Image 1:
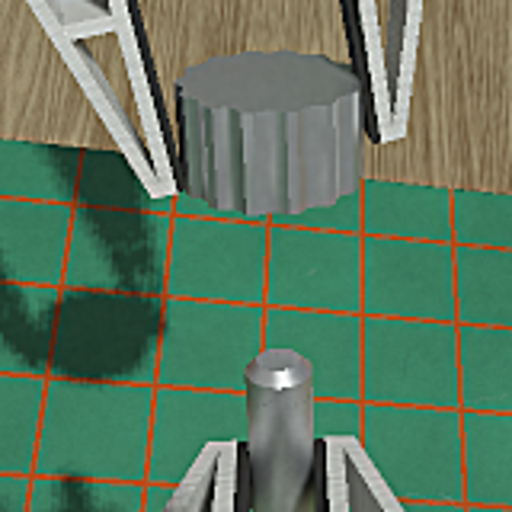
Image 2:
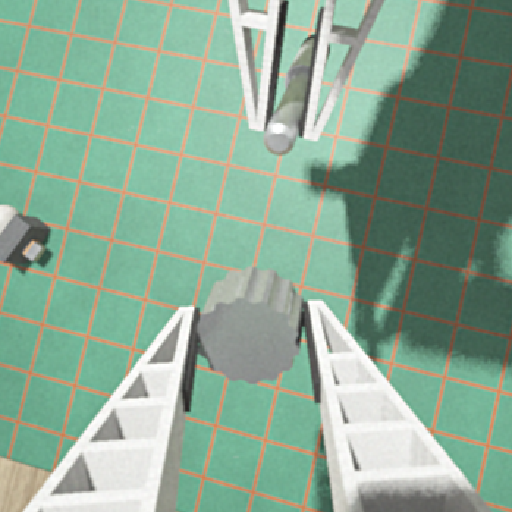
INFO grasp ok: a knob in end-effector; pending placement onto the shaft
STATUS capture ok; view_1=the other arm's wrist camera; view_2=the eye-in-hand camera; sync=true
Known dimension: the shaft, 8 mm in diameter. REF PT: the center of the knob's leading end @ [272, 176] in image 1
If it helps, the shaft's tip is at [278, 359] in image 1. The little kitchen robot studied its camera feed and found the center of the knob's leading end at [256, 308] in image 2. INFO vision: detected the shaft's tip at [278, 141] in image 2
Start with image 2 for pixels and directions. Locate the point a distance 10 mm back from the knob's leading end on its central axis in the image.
[250, 329]
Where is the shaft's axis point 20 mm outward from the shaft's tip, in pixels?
[266, 171]
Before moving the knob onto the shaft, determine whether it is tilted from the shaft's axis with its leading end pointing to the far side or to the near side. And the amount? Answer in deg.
0 deg
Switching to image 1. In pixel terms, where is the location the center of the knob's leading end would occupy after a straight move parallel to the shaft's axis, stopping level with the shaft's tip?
[272, 189]
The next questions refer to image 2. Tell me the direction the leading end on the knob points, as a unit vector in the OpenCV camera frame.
[0.07, -0.43, 0.90]
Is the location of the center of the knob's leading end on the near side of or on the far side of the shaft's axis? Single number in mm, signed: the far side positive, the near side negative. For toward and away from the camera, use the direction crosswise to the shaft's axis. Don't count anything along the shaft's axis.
48.1
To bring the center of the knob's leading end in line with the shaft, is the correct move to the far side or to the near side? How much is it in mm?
near side, 48.1 mm
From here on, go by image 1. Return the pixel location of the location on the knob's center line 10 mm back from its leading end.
[270, 115]
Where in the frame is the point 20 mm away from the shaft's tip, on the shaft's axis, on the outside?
[273, 207]
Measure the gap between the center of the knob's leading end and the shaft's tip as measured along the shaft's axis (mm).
2.1 mm
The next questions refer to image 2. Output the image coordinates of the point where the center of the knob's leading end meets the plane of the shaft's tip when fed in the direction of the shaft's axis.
[257, 304]
